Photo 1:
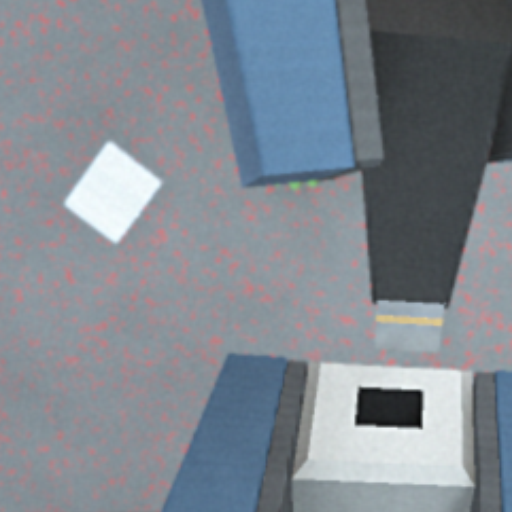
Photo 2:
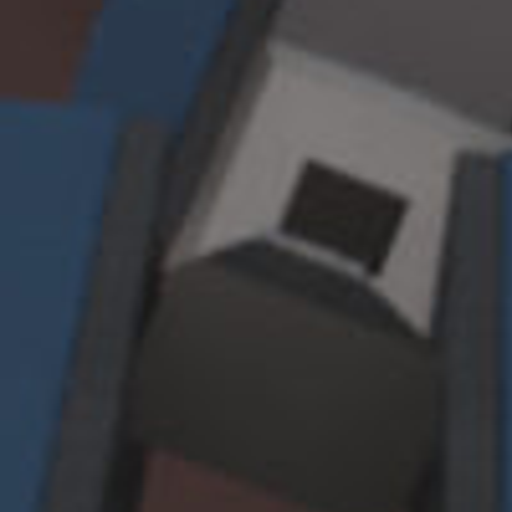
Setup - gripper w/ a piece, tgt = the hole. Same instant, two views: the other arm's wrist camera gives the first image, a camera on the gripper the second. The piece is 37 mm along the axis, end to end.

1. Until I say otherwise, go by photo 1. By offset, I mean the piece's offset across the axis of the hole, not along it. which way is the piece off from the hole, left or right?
right
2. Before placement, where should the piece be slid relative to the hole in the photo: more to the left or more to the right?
It should be slid more to the left.
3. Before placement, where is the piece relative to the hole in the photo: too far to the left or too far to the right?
It's too far to the right.
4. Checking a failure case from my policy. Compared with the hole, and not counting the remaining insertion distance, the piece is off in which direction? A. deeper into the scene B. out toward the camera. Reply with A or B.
A
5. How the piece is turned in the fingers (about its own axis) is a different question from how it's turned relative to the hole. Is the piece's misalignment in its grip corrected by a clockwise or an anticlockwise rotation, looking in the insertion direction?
Anticlockwise
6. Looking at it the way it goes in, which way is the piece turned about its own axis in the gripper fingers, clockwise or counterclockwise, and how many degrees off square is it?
17° clockwise
